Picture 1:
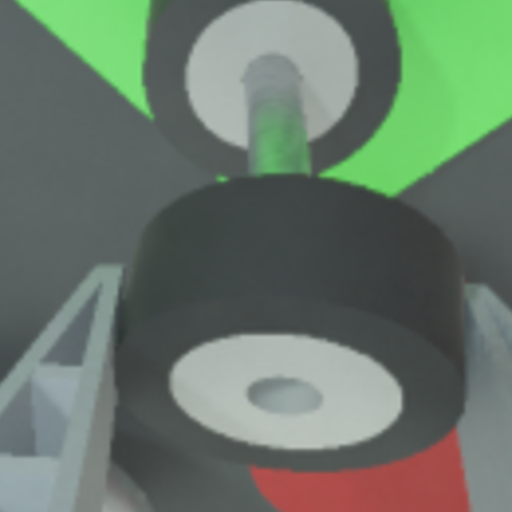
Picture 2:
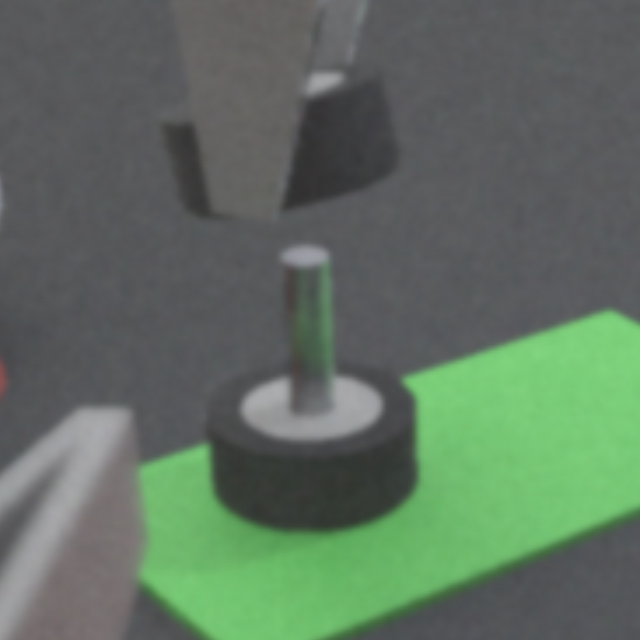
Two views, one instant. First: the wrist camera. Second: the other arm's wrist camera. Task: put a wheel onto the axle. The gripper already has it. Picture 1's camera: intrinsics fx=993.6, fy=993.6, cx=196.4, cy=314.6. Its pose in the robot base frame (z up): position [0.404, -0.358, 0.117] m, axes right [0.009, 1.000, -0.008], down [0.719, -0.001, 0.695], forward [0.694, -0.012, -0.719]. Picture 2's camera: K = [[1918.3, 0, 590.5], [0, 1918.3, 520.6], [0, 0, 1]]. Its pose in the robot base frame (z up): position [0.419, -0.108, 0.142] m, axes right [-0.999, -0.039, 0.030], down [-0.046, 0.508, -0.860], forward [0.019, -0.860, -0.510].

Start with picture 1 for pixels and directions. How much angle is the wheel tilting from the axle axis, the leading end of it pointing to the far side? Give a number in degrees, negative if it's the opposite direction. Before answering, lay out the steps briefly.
Leading end at (295, 276)
10 mm back along its center line: (287, 369)
If it were straight, that would be at (303, 354)
The difference has a component of 15.9 px to the far side
At about 7.92 px/mm, that's 15.9 / 7.92 = 2.0 mm
Its back end leans asin(2.0 / 10) = 12° that way, so its leading end points to the near side
So: -12
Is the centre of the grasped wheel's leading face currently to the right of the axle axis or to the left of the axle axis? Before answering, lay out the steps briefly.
Leading end at (295, 276), axle at (282, 200)
Gap along the axis ≈ 10.3 mm
Pushed straight on, it lands at (289, 208)
Its miss has a component of 6.2 px right
Scale that way ≈ 10.07 px/mm
Offset = 6.2 / 10.07 = 0.6 mm
So: right
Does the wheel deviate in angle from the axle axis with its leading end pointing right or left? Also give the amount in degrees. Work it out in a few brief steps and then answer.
Leading end at (295, 276)
10 mm back along its center line: (287, 369)
If it were straight, that would be at (303, 354)
The difference has a component of 17.7 px left
At about 11.63 px/mm, that's 17.7 / 11.63 = 1.5 mm
Its back end leans asin(1.5 / 10) = 9° that way, so its leading end points right
So: 9° right
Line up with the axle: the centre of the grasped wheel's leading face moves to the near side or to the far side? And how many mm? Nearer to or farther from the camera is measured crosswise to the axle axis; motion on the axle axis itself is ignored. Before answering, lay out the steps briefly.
Picture 1: leading end at (295, 276), axle at (282, 200)
Picture 2: leading end at (293, 186), axle at (304, 256)
Let g be the gap along the axis, d the offset away from picture 1's camera, and s the offset to the right in picture 1
s ≈ 0.6 mm
In picture 1 it looks 7.1 mm out along the axis: 0.61 g + 0.79 d = 7.1
In picture 2 it looks 9.2 mm out along the axis: 0.92 g + 0.02 d - 0.39 s = 9.2
Solving: g = 10.2 mm, d = 1.1 mm
So: 1.1 mm to the near side
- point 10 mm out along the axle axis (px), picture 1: (288, 267)
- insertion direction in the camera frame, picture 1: [0.01, -0.69, 0.72]
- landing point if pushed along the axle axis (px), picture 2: (296, 258)
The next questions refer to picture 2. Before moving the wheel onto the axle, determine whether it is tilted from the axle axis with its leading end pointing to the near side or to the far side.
near side
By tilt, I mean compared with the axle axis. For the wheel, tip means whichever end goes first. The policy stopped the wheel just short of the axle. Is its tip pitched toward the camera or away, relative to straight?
Its tip is pitched toward the camera.
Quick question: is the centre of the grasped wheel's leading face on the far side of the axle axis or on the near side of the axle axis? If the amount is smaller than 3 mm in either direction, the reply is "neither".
neither
